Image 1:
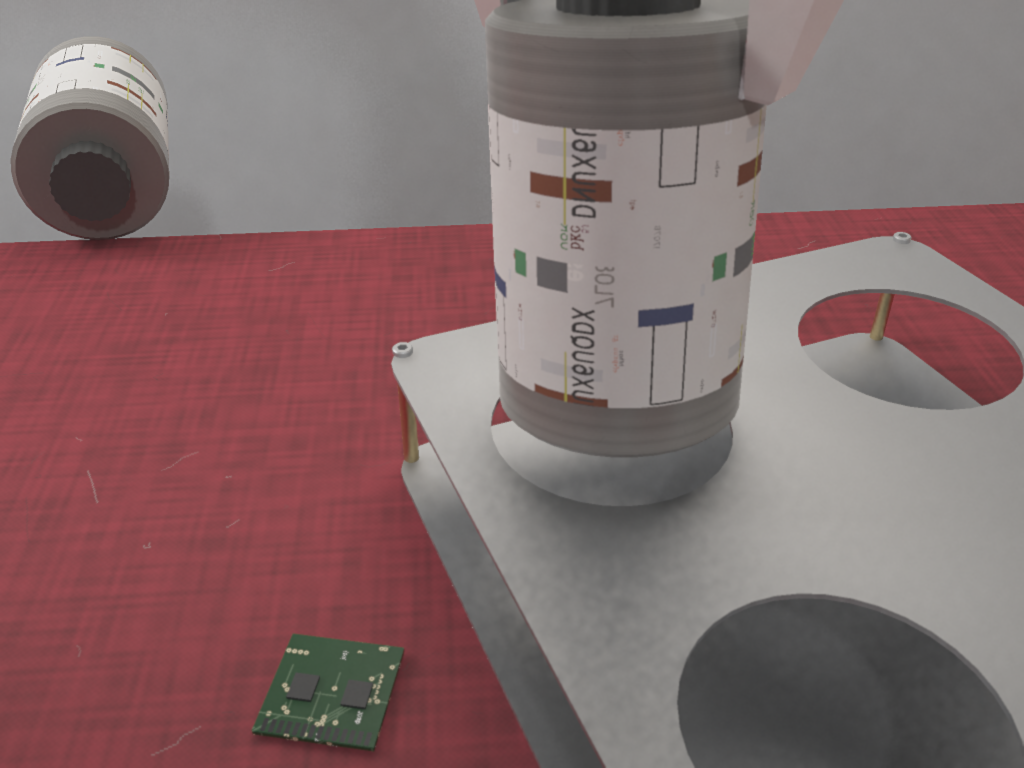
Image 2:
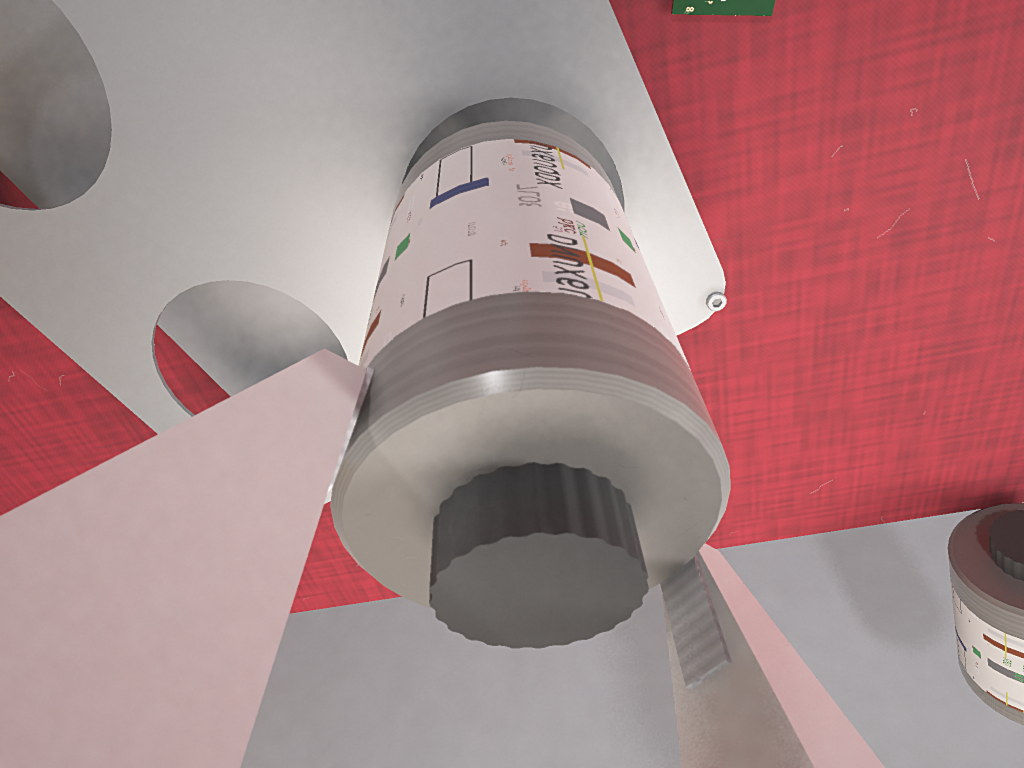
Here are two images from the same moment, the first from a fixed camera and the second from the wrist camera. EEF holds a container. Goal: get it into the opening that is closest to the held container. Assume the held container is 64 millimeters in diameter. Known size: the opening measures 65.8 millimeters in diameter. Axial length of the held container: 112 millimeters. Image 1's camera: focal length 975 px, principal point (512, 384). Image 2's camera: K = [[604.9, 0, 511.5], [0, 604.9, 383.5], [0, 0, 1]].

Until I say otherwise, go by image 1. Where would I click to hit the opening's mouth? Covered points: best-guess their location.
(610, 423)

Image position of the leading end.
(618, 398)

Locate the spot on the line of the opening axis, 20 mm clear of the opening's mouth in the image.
(615, 363)

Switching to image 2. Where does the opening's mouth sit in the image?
(511, 220)

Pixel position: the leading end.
(506, 235)

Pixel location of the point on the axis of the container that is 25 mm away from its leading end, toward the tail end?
(510, 281)

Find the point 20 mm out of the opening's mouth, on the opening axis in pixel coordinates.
(511, 244)

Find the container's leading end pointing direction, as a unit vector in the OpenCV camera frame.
[-0.05, -0.66, 0.75]

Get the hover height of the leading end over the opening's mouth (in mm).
7.2

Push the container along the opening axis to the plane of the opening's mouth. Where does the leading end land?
(506, 226)

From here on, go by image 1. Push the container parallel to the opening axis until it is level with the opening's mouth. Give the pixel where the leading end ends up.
(616, 419)

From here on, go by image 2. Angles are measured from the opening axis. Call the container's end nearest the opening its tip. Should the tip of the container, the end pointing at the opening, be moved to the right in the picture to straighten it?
Yes

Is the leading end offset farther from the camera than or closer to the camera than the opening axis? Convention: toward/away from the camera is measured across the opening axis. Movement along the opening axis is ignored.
farther

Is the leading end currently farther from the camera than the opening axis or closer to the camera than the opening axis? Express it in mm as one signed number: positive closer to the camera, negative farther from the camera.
-1.8

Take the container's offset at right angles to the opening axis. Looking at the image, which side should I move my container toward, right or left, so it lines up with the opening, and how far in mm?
Right, 1.4 mm

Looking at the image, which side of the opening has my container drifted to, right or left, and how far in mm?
Left, 1.4 mm

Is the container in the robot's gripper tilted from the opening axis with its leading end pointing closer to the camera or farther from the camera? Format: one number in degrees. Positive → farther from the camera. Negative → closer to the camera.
-8

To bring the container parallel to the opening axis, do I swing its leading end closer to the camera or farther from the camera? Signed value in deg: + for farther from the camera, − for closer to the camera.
8

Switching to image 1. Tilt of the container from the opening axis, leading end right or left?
right
